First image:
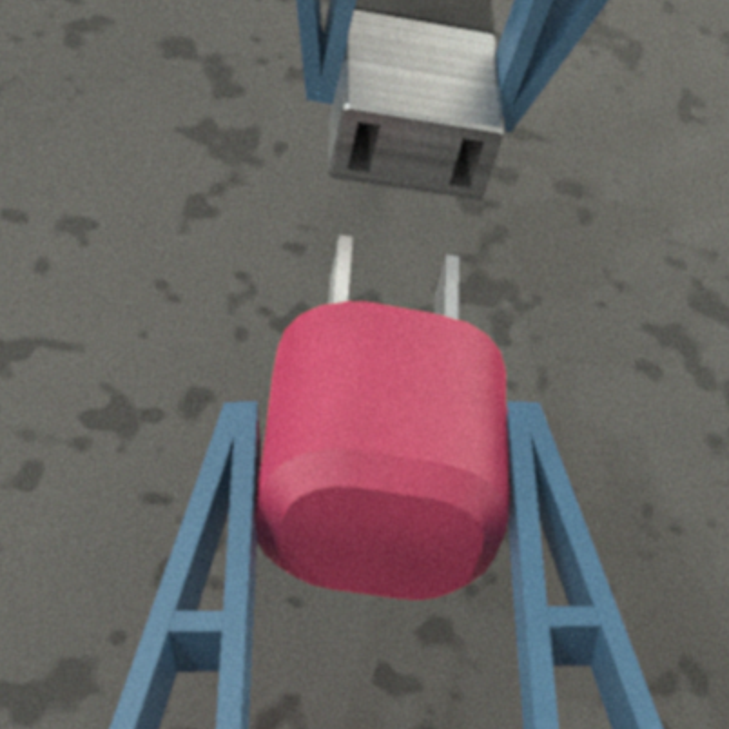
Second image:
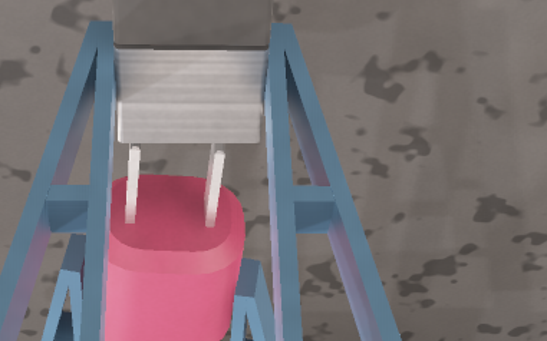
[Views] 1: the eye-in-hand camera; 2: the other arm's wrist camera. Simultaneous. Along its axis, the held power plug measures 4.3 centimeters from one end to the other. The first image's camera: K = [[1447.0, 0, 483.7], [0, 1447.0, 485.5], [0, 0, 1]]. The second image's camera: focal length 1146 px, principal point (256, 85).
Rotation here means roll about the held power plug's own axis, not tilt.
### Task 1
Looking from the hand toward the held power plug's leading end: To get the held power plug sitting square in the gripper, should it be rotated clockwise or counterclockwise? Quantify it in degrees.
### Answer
counterclockwise, 10°
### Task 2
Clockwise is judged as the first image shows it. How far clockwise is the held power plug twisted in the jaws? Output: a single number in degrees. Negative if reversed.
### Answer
10
